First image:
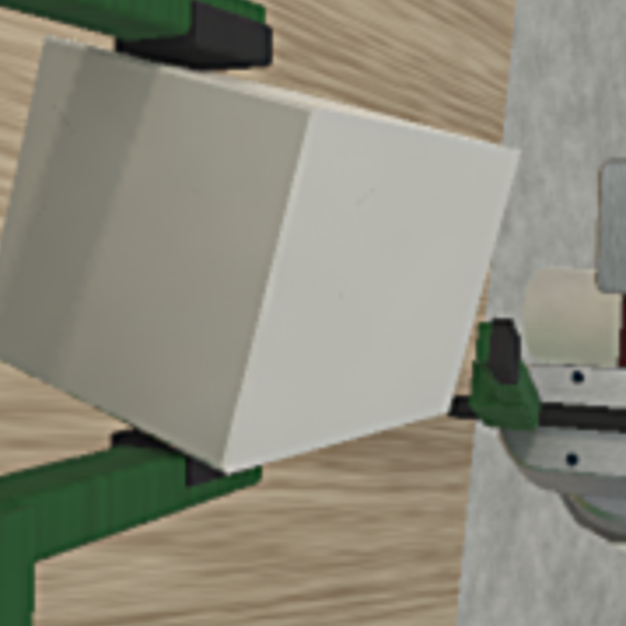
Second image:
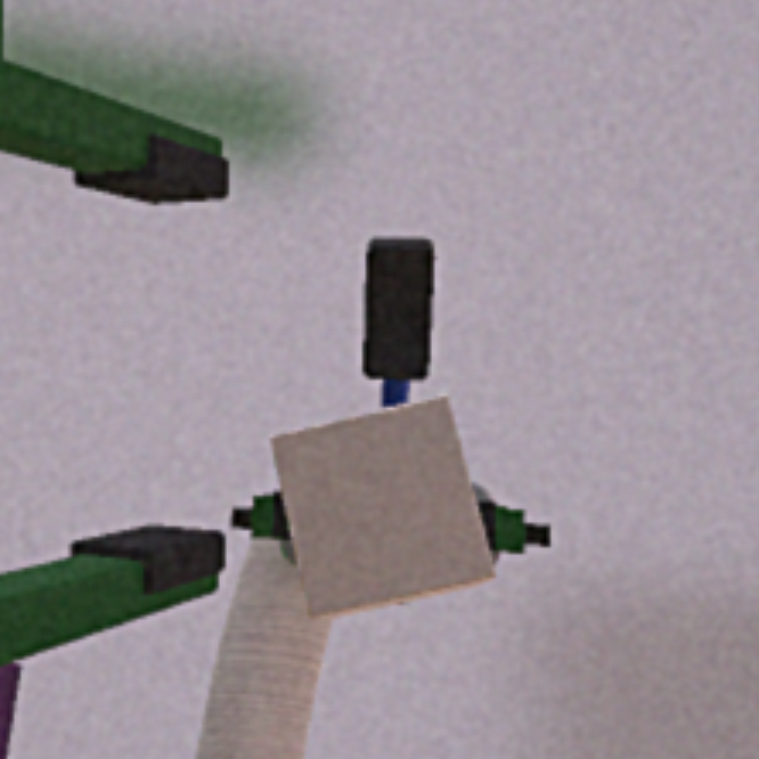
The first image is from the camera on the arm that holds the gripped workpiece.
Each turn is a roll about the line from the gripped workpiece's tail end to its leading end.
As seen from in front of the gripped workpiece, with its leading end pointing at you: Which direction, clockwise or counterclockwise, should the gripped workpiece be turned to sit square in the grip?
clockwise

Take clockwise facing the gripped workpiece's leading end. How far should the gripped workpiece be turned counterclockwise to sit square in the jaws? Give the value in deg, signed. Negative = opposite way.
-16

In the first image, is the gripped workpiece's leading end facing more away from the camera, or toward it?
away

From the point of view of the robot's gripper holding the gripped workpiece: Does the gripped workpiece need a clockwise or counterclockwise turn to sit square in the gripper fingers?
counterclockwise

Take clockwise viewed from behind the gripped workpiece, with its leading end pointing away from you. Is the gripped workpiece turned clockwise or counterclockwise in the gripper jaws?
clockwise
